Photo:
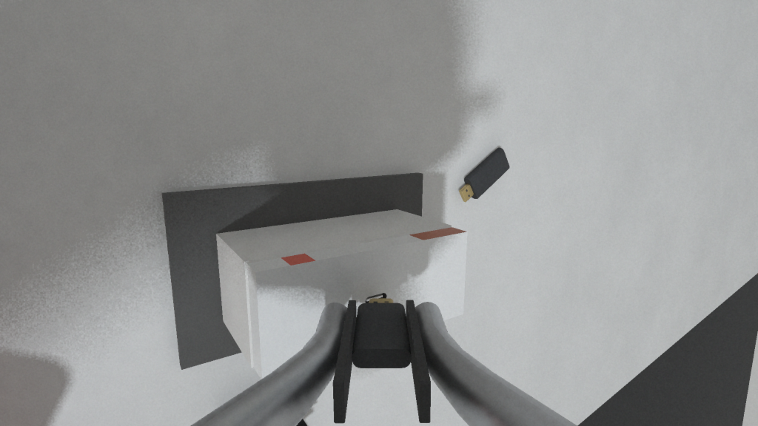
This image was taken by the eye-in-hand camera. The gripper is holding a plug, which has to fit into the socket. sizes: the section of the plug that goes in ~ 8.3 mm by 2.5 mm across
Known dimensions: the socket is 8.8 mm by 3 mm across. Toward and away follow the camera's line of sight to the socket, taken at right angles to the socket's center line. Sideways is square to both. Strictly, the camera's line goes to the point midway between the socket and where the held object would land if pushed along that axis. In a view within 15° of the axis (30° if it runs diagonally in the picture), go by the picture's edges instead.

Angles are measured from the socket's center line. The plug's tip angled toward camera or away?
away
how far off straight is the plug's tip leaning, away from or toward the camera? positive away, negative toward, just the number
+28°
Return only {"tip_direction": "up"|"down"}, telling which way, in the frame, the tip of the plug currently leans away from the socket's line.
{"tip_direction": "up"}
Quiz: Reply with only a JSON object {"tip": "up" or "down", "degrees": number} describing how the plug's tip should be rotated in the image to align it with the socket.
{"tip": "down", "degrees": 18}
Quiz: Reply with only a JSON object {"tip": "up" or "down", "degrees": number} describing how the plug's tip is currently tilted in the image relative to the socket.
{"tip": "up", "degrees": 18}
